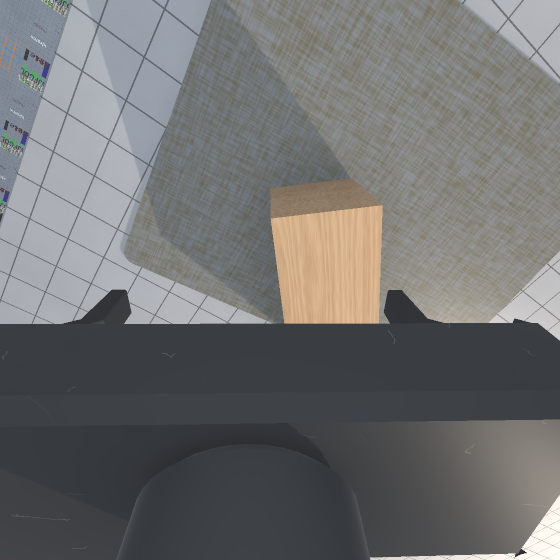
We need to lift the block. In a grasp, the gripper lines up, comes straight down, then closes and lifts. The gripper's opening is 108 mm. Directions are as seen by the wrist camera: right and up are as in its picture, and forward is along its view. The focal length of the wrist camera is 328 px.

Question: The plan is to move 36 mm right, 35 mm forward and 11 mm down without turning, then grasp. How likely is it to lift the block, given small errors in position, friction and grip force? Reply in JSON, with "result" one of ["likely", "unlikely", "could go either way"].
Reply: {"result": "unlikely"}

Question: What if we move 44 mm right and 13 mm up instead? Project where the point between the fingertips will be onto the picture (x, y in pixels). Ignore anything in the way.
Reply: (362, 271)

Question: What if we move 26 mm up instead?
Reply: (259, 239)

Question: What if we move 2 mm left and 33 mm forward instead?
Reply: (259, 297)

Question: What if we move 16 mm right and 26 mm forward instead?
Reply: (293, 298)

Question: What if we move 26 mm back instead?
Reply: (254, 306)

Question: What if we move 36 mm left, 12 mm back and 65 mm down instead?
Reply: (164, 471)

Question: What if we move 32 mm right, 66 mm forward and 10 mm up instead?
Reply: (318, 278)

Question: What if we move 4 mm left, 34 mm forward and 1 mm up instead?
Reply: (255, 295)
